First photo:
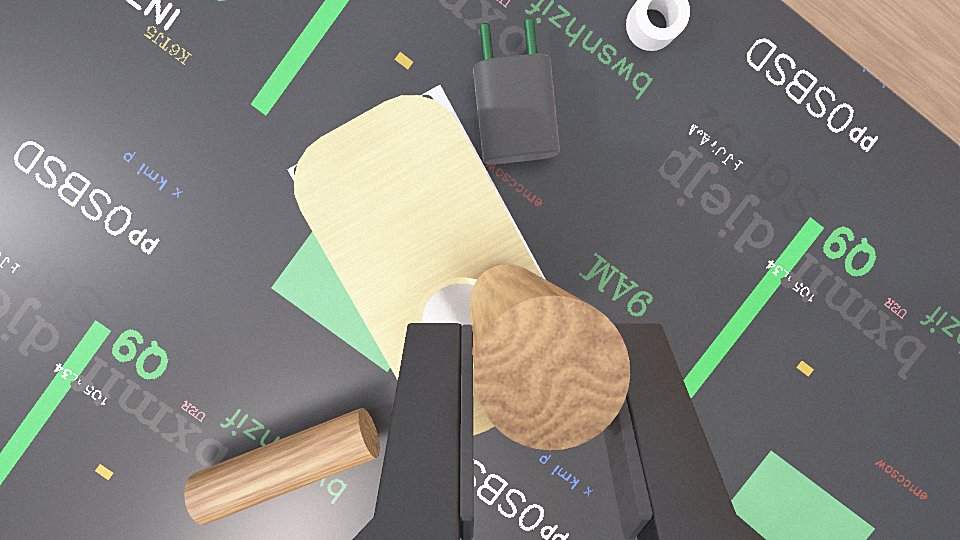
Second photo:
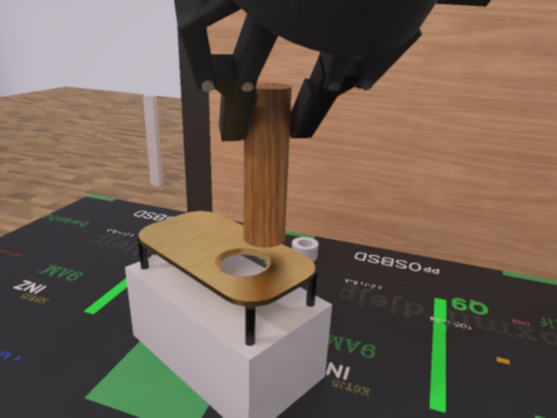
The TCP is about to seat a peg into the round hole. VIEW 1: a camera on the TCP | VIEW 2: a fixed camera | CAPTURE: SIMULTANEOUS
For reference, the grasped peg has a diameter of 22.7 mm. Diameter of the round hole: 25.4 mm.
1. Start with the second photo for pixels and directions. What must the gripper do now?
Shift the peg 11.3 mm left and 11.2 mm closer to the camera. Then slide it straight in.
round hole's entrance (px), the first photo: (461, 323)
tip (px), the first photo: (507, 302)
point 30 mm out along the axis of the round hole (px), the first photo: (460, 343)
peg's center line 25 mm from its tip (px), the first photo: (515, 314)
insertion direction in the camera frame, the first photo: [-0.02, -0.07, 1.00]
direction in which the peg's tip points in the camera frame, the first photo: [-0.02, -0.07, 1.00]
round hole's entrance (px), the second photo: (242, 261)
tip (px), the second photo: (264, 237)
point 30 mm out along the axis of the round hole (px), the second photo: (242, 209)
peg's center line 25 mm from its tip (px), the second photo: (265, 195)
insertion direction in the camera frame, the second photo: [-0.04, 0.91, 0.41]
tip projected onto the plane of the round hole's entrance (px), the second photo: (264, 251)
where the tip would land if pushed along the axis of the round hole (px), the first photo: (505, 298)
